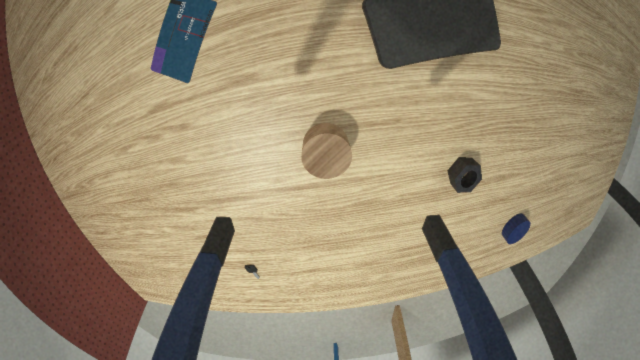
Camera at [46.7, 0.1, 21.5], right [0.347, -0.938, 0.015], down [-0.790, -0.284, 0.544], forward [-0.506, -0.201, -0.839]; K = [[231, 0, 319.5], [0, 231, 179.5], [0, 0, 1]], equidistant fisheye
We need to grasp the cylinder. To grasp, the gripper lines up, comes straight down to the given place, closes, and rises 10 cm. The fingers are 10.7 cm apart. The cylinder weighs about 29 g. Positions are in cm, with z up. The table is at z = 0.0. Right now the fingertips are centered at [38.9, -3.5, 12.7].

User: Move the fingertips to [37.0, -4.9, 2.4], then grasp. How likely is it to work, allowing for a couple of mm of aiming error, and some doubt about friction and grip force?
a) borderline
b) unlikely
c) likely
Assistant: c
